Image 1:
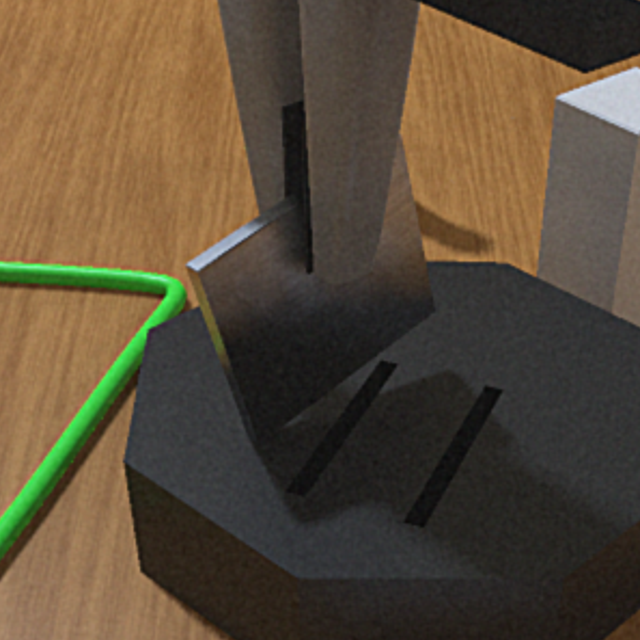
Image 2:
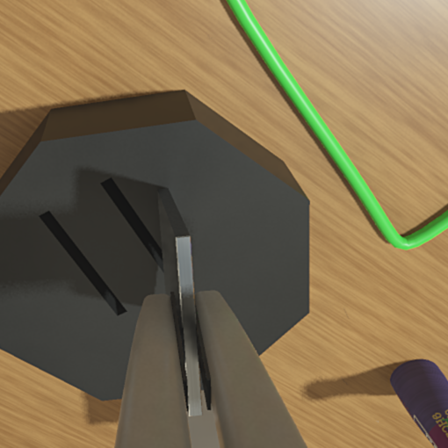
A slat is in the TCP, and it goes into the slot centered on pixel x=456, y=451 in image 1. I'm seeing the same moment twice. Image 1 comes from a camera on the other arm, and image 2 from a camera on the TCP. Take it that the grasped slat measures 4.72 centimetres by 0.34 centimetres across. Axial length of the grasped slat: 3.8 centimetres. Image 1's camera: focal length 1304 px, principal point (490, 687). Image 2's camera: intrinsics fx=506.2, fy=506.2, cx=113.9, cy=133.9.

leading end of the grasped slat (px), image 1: (344, 373)
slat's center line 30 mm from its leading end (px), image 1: (308, 239)
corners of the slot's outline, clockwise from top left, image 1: (485, 385), (504, 389), (423, 528), (402, 522)
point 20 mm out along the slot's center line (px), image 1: (462, 359)
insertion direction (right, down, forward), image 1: [-0.07, 0.70, 0.71]
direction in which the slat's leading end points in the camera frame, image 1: [0.13, 0.59, 0.80]
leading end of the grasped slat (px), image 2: (168, 260)
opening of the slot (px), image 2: (85, 266)
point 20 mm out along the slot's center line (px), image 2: (81, 310)
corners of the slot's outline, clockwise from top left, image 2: (38, 216), (49, 210), (127, 311), (117, 316)
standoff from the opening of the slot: 6 mm
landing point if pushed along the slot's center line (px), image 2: (166, 249)
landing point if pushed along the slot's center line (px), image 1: (345, 398)
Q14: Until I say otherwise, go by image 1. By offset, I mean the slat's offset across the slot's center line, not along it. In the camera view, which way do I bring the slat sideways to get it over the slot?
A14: To the right
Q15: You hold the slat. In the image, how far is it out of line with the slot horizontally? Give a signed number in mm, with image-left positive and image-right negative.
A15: +22 mm
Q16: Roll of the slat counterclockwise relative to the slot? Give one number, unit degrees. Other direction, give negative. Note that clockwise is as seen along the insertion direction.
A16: -26
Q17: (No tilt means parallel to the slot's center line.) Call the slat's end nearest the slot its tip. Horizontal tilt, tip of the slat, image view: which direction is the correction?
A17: Left
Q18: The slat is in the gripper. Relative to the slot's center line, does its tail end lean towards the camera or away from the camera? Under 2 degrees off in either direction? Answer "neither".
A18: towards
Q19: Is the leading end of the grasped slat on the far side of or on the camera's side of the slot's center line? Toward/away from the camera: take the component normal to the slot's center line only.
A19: far side
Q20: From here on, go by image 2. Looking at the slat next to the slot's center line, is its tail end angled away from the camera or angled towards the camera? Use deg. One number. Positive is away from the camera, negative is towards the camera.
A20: -14
